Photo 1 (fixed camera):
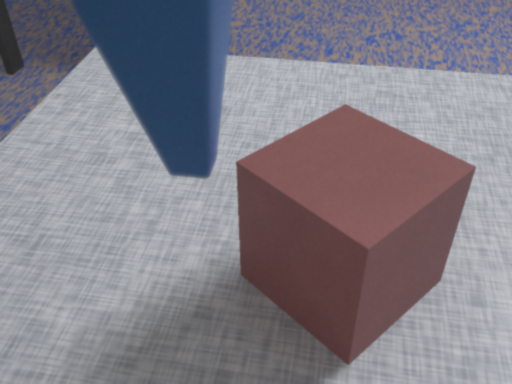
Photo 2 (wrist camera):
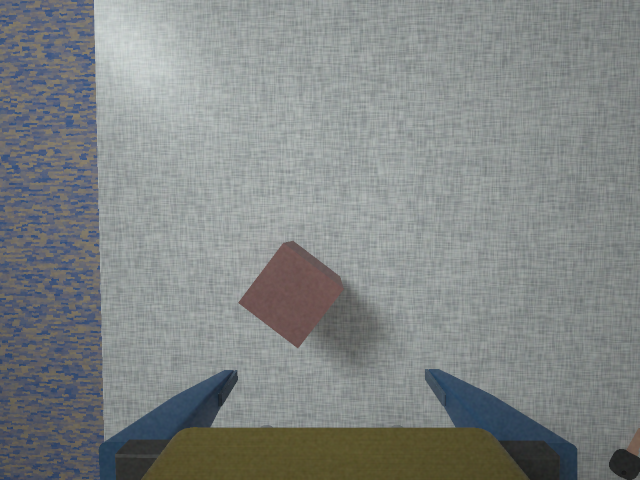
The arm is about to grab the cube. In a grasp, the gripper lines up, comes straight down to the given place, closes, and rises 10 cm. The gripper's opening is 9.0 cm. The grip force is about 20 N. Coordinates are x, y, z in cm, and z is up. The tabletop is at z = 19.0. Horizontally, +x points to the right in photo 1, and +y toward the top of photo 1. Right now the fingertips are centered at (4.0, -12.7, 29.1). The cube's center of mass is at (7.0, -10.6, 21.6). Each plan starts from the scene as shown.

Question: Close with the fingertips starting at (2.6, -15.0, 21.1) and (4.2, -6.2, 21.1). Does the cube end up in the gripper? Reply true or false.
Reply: false

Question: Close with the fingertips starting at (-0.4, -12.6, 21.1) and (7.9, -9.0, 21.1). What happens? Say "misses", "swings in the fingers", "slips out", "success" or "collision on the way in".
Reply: collision on the way in

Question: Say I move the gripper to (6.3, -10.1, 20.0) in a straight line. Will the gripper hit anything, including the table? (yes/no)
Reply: no

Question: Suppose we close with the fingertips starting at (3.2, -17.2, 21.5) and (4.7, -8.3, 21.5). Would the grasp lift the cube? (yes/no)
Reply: no

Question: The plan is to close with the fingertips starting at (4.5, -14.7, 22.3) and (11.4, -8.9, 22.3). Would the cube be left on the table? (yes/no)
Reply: no

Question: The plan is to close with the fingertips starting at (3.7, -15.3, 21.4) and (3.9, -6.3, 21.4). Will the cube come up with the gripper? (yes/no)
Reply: no

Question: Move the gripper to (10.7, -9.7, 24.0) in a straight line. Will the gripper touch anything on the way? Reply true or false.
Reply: false

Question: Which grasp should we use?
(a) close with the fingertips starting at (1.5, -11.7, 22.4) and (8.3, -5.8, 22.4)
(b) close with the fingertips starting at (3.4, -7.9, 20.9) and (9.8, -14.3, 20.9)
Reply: (b)

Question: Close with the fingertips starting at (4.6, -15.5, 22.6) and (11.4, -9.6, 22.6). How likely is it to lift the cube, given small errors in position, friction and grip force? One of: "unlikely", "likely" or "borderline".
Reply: likely
